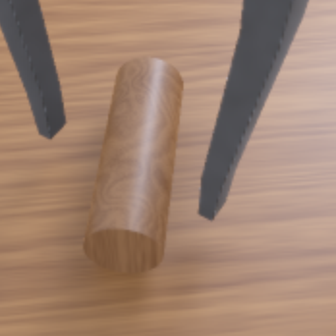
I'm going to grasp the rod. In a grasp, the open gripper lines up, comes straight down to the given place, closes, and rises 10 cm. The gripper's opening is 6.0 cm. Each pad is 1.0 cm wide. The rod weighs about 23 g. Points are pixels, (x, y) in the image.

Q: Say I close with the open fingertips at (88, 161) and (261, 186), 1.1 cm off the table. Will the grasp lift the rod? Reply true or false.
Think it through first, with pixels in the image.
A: Way in: clear.
The fingers overlap it by 1.4 cm from their tips.
Width at the pads: 2.5 cm
Once gripped, the pads press on it head-on.
Weight: about 23 g
Center of mass: (137, 160), 0.2 cm horizontally from the middle of where it's gripped
The pads can hold that.
Answer: true
